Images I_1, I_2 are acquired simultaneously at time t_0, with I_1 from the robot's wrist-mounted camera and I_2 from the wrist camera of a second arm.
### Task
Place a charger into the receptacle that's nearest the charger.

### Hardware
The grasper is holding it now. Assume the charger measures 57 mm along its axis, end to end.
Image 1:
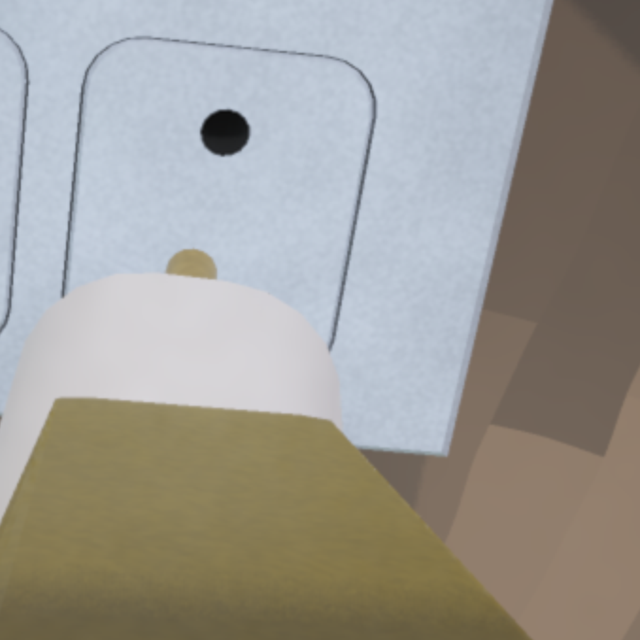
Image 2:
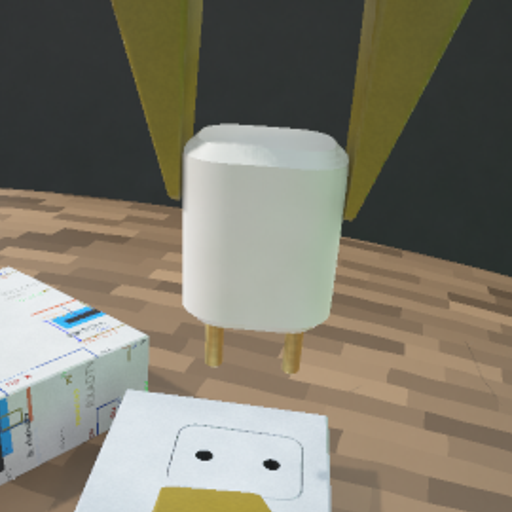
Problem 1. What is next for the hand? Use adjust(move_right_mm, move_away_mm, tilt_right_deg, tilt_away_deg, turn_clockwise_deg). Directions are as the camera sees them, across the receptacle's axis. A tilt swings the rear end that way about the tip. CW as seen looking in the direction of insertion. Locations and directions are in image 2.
adjust(-0.5, 4.3, 2, 5, 1)

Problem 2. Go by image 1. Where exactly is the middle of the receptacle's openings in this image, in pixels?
(213, 219)

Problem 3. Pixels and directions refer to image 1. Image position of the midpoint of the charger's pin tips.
(179, 370)

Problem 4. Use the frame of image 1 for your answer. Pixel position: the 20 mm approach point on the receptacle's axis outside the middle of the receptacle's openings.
(222, 305)

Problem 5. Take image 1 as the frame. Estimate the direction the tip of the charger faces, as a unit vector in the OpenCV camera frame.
[0.07, -0.47, 0.88]

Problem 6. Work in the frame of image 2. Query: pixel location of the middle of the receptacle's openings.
(237, 460)

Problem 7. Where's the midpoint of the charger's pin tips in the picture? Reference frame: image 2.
(251, 366)

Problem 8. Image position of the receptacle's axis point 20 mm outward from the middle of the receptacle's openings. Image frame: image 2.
(245, 399)

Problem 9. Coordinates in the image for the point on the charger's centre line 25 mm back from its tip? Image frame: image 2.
(258, 275)

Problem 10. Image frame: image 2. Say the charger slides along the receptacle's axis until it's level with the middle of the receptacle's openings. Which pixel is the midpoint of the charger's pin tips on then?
(238, 469)

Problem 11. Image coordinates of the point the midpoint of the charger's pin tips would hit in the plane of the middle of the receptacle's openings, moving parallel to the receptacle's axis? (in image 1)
(171, 220)
